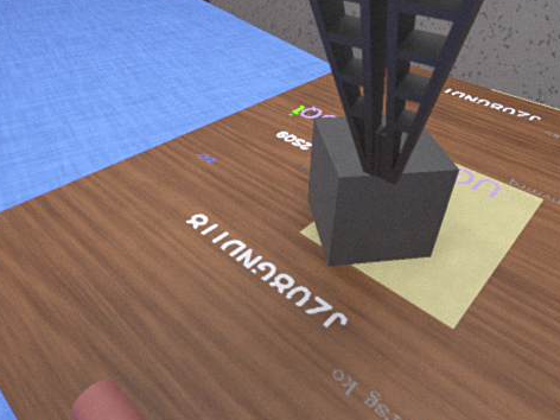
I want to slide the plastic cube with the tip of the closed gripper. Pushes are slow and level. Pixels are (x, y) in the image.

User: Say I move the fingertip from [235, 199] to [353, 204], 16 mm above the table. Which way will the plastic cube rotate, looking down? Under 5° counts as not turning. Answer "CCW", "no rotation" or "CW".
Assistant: no rotation
